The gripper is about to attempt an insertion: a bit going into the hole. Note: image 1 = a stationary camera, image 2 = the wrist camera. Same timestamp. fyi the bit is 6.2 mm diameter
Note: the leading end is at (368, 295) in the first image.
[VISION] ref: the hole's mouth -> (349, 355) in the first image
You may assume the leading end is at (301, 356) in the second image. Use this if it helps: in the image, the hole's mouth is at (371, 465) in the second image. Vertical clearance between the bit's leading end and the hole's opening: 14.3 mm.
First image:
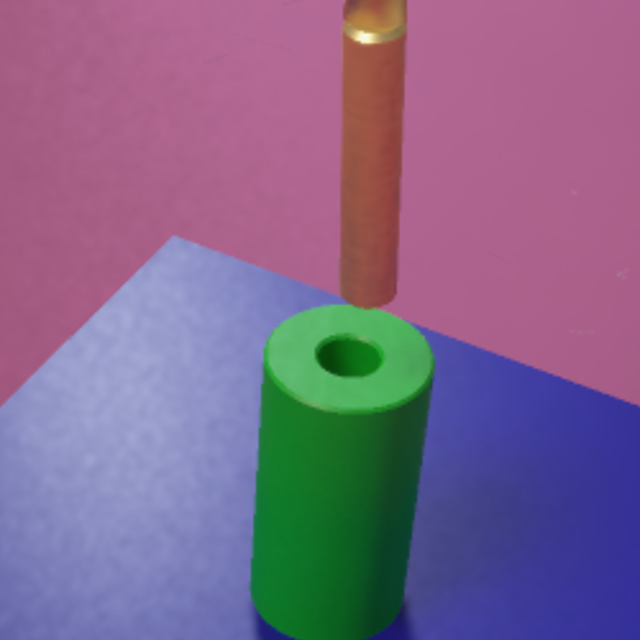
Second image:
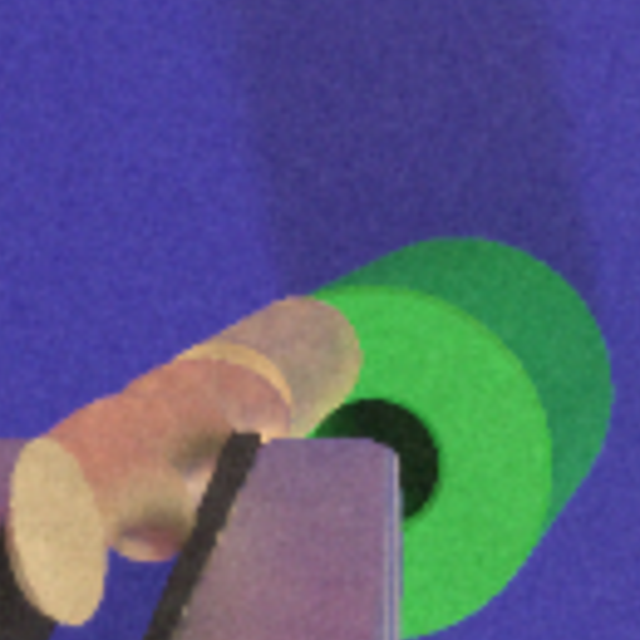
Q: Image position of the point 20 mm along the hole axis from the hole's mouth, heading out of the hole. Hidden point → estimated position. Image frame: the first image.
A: (363, 209)
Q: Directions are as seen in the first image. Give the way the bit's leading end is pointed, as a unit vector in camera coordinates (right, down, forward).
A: [0.04, 0.65, 0.76]
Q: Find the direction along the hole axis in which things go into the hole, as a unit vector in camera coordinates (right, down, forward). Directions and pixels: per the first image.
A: [-0.03, 0.66, 0.75]
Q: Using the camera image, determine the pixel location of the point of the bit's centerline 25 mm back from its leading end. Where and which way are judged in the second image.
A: (242, 399)
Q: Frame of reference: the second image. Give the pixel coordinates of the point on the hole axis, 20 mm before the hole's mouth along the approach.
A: (311, 517)
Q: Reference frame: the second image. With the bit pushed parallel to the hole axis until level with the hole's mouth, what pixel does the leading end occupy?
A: (345, 330)
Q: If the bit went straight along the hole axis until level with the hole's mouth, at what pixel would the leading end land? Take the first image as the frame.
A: (357, 397)
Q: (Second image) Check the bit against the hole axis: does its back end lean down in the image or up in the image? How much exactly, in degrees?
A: 1° up
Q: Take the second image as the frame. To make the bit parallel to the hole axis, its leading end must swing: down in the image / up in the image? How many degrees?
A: 1° up
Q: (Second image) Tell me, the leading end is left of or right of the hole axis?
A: left
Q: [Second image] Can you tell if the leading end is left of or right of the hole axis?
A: left
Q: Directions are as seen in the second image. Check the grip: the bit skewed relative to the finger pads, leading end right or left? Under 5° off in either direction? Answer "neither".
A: neither
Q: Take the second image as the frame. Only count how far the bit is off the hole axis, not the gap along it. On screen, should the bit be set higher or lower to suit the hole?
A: lower
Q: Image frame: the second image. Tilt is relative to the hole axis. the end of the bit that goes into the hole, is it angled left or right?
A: left
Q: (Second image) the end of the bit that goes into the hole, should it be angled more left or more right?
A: right
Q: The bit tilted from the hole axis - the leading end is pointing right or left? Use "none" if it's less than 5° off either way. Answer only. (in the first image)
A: none
